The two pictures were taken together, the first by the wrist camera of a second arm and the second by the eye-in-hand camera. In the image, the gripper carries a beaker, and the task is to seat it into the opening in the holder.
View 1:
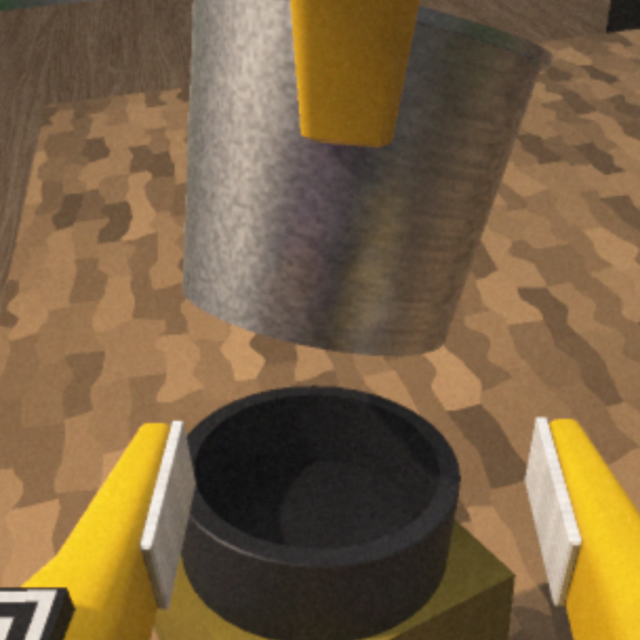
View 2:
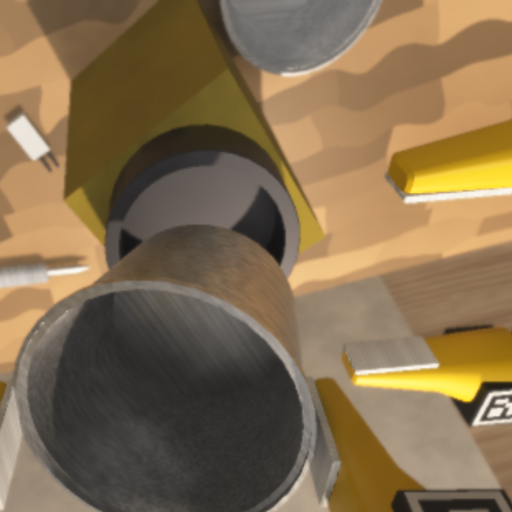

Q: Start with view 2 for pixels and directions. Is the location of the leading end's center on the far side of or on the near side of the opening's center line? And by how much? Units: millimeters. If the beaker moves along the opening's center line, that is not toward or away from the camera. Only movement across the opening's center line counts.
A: far side, 1 mm
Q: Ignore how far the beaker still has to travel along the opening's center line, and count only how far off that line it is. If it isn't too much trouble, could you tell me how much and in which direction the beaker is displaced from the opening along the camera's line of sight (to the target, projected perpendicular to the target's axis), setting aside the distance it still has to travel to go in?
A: 1 mm away from the camera
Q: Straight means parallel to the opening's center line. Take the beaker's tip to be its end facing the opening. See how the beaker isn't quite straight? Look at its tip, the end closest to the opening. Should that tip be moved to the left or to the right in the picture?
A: Left
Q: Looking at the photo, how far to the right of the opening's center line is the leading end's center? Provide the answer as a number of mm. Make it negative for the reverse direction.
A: -3
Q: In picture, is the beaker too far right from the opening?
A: No
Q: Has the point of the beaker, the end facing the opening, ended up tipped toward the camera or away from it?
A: Away from it
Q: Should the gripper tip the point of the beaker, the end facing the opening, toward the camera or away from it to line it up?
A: Toward the camera
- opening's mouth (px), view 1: (318, 462)
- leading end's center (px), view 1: (316, 309)
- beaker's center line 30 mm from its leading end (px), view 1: (345, 156)
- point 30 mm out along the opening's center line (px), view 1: (321, 349)
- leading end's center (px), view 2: (200, 318)
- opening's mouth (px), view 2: (201, 251)
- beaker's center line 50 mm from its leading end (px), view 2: (160, 416)
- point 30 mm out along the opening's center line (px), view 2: (208, 299)
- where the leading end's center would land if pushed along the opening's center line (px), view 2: (193, 254)
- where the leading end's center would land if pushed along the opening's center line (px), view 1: (313, 455)
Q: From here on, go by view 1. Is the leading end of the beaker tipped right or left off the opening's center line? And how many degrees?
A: left, 9 degrees
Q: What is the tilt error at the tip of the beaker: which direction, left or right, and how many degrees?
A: Left, 9°
